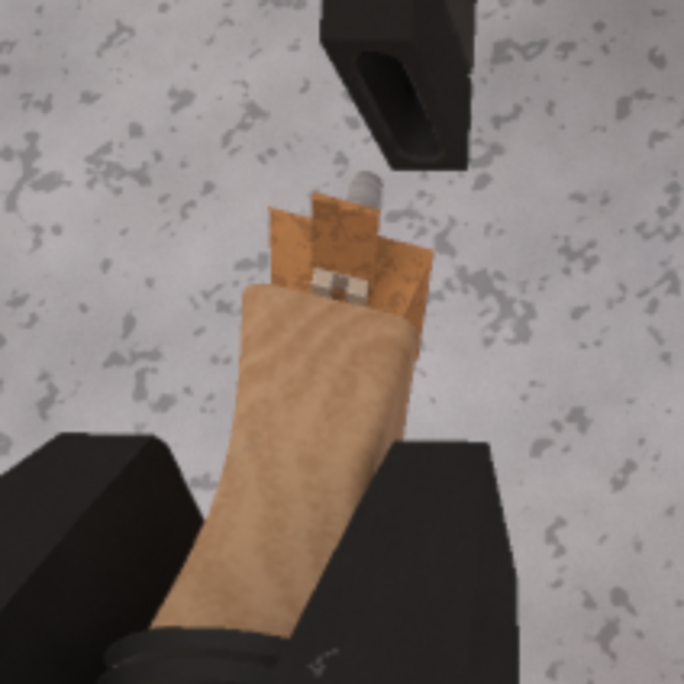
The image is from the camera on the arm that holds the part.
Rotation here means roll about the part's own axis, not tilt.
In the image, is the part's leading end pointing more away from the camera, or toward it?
away
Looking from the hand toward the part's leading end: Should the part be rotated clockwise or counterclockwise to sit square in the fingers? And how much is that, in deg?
counterclockwise, 20°
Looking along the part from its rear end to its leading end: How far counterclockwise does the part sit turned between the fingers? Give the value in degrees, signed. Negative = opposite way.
-20
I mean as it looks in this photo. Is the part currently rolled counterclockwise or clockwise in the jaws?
clockwise
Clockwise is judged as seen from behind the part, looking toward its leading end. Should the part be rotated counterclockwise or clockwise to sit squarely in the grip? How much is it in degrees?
counterclockwise, 20°
